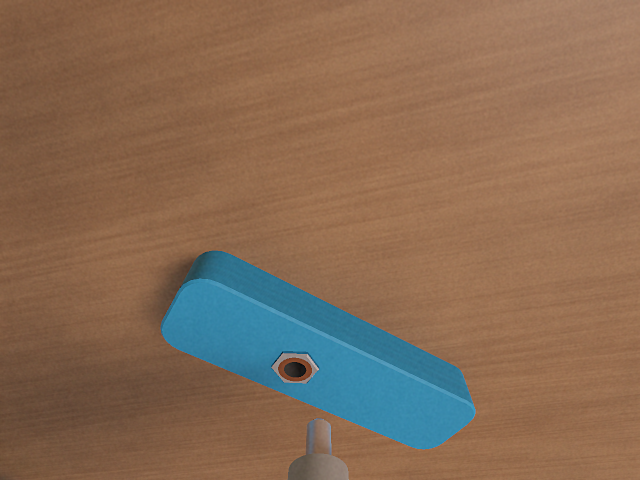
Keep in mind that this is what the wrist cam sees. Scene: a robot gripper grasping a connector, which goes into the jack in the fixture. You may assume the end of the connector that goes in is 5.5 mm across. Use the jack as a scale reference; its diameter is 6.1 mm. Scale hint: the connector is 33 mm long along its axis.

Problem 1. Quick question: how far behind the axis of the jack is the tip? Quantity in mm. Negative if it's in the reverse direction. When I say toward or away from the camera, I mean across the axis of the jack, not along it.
-4.1

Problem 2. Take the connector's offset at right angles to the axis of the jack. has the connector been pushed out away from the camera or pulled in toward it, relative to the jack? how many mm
pulled in toward the camera, 4.1 mm

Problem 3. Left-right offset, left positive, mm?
-6.7 mm

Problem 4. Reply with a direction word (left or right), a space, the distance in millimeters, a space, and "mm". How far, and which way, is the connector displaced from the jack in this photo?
right 6.7 mm

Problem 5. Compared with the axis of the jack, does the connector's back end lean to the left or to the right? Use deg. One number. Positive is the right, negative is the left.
1
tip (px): (318, 424)
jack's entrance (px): (295, 369)
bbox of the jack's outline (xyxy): [284, 361, 306, 377]
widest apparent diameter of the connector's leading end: 17 px
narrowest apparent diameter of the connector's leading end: 11 px
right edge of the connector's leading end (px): (327, 424)
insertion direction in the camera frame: [0.02, -0.51, 0.86]
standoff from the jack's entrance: 18.7 mm
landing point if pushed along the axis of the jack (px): (320, 360)
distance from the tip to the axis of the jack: 7.9 mm
